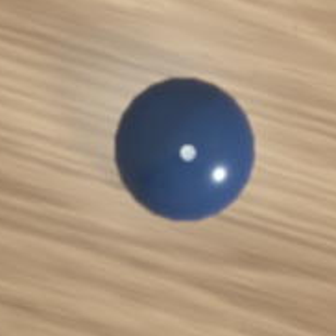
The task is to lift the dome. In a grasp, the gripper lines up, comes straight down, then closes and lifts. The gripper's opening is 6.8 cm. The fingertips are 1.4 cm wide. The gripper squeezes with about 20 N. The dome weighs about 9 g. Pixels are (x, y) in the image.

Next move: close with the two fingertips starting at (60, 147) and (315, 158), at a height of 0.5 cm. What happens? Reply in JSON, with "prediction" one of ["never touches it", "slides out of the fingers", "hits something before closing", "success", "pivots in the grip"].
{"prediction": "success"}
